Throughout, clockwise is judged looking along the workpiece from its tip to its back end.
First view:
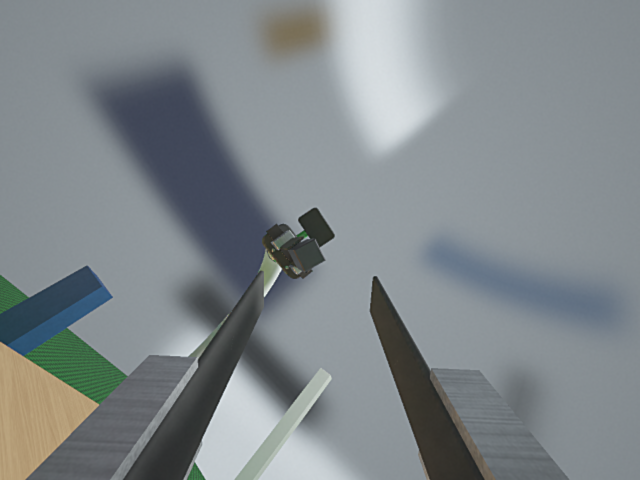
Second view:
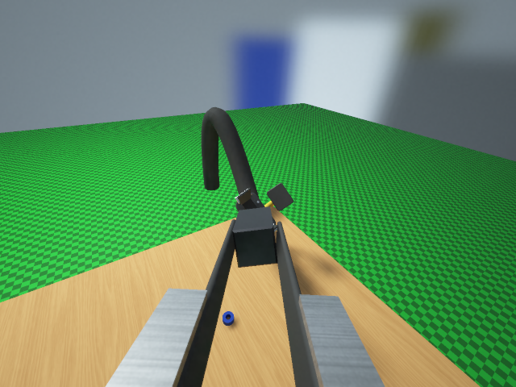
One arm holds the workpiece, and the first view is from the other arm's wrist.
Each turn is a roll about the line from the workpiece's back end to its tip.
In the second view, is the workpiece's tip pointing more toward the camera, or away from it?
Away

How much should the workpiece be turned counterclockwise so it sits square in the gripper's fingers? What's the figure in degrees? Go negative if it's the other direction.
9.9

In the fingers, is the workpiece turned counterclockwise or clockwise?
Clockwise
